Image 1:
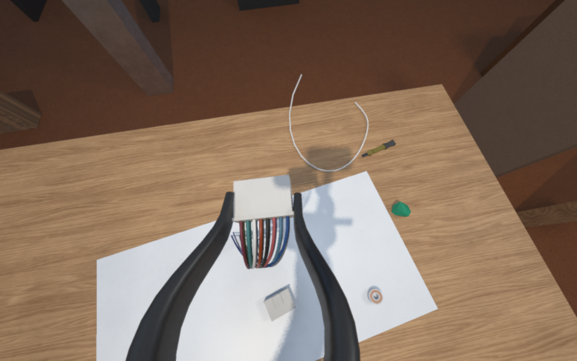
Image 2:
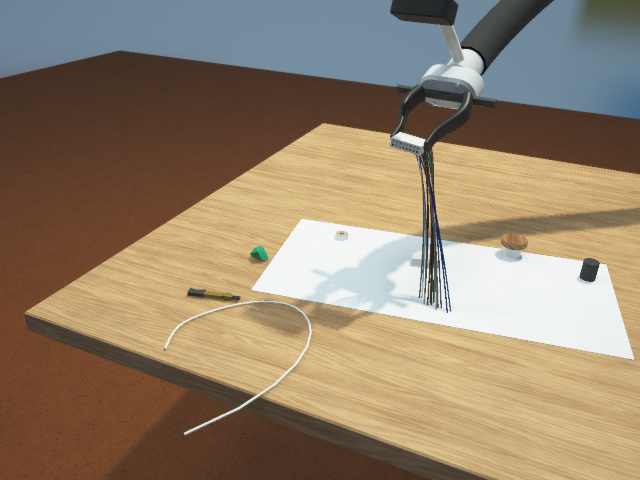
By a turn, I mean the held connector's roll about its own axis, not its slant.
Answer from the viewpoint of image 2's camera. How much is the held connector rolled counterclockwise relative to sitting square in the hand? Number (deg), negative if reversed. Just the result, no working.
-7
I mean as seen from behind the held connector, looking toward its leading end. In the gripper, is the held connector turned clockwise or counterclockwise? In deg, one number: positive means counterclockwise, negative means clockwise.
7
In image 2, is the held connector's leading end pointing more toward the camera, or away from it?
Toward
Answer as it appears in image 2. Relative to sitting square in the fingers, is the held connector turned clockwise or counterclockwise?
Clockwise
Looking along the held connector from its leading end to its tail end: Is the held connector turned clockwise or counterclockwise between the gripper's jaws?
Clockwise
